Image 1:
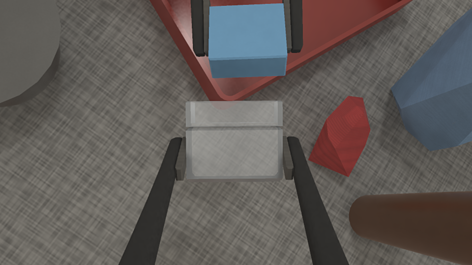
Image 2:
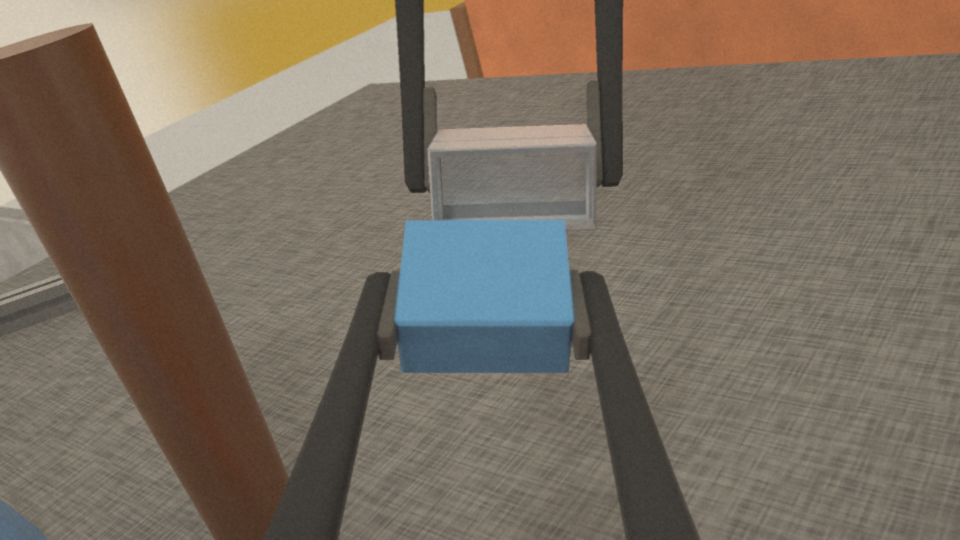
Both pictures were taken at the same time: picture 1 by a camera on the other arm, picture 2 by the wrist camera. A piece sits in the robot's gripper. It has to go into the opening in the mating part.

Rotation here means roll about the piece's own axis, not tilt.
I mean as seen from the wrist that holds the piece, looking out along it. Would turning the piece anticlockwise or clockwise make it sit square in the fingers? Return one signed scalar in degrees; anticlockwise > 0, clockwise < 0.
0

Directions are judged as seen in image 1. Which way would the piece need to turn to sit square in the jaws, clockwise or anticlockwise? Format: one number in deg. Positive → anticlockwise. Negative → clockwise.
0

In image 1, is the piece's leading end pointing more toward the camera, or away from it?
toward
